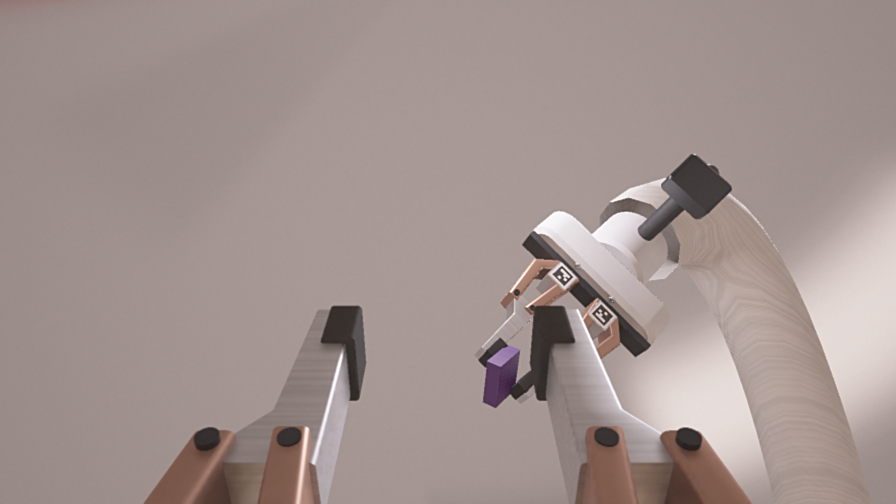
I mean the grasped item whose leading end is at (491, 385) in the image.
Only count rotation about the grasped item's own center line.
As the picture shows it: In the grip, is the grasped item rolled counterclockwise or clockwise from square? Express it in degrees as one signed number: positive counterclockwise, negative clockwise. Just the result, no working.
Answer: 32
